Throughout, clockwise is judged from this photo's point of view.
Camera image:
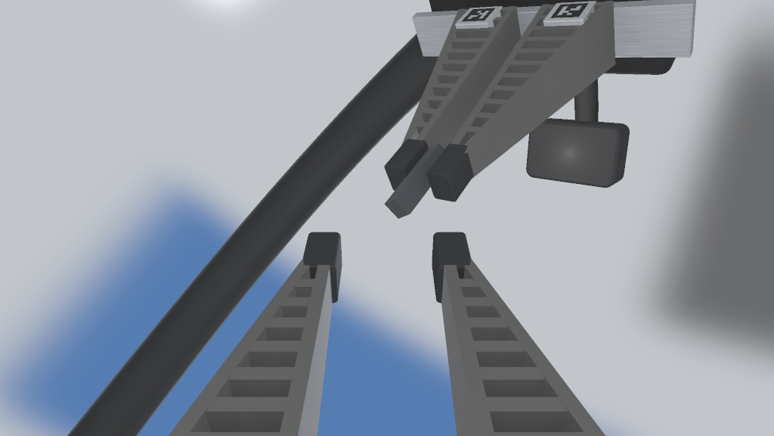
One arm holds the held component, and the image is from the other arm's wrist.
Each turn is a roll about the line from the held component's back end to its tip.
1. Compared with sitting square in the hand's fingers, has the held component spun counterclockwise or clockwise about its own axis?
counterclockwise
